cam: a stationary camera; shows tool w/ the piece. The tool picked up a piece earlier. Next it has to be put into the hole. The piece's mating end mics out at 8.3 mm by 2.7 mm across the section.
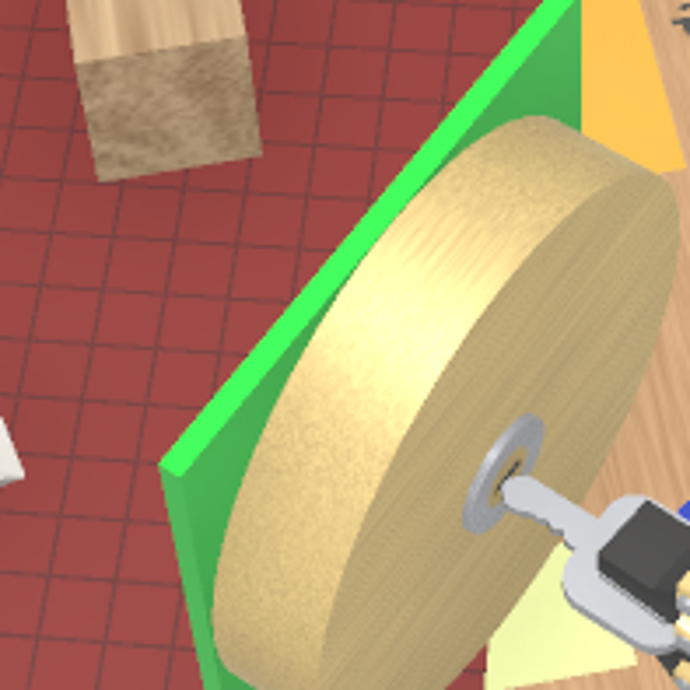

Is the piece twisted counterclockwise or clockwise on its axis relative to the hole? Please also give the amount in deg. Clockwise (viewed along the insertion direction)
Can't tell exactly from this view: probably between 18.0 degrees clockwise and 22.0 degrees counterclockwise. A closer look or another angle would help.
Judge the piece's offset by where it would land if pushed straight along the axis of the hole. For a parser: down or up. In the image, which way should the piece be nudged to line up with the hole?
up
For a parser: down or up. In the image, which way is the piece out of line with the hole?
down
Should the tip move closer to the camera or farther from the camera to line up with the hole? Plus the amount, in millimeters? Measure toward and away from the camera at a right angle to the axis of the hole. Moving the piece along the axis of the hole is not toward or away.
Hard to tell from this view: probably between 6 mm closer and 5 mm farther. A closer look or another angle would help.
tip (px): (504, 485)
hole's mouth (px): (507, 476)
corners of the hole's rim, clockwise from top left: (519, 457), (519, 464), (496, 495), (495, 488)
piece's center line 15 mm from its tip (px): (565, 523)
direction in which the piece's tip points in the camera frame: [-0.81, -0.45, 0.38]
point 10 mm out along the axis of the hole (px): (548, 500)
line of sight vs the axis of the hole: 73.4 degrees
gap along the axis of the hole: 0 mm
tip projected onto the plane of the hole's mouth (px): (503, 485)
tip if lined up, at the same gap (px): (508, 477)
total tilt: 1.5 degrees
